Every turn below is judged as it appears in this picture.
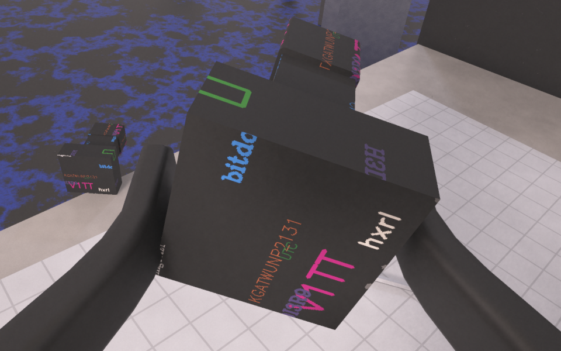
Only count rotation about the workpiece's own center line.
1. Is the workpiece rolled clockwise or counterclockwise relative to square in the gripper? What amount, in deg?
Clockwise, 17°

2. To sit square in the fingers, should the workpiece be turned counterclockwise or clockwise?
Counterclockwise
